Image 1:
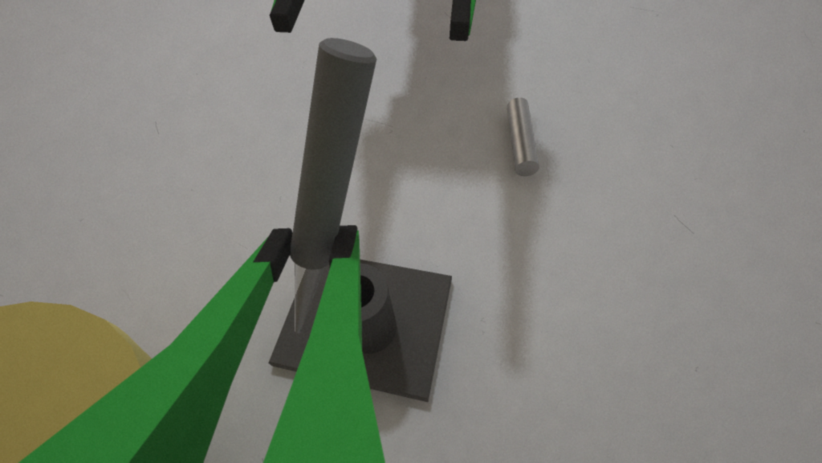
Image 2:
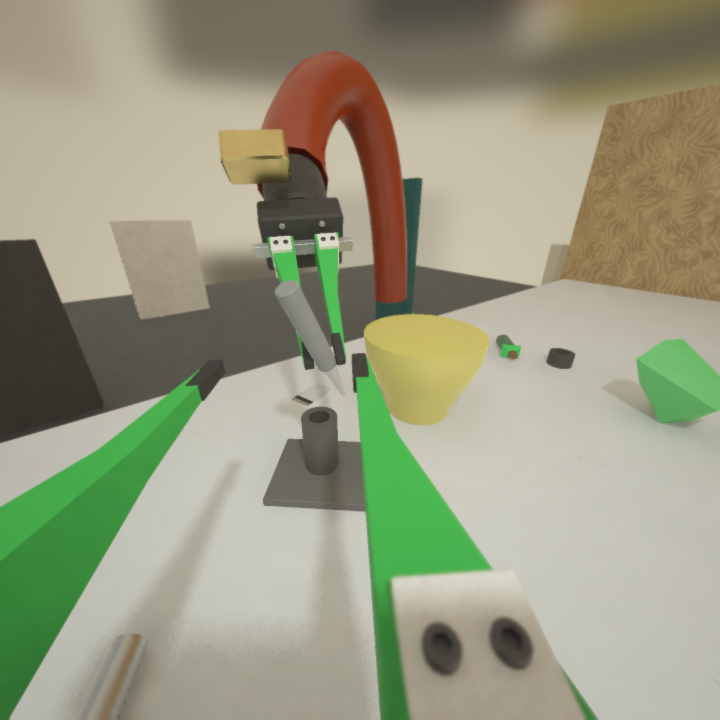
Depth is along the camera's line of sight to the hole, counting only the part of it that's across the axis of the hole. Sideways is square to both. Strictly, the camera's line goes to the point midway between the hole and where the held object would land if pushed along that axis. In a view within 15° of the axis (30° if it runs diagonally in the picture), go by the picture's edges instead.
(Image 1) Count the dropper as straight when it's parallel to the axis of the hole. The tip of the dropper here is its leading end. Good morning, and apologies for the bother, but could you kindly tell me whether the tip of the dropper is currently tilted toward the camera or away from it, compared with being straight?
Toward
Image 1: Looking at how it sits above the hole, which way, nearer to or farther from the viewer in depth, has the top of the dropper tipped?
Away from the viewer
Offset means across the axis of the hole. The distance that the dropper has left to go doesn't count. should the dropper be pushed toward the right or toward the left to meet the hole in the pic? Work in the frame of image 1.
toward the right
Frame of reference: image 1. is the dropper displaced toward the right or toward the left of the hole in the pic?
toward the left
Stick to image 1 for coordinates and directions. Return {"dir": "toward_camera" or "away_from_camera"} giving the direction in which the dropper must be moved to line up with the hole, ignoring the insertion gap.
{"dir": "away_from_camera"}
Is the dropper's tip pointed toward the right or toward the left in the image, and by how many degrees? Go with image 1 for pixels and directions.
Toward the left, 27.0°
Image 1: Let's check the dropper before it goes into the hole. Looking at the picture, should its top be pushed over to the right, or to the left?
Left
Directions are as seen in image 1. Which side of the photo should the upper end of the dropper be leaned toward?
The left.
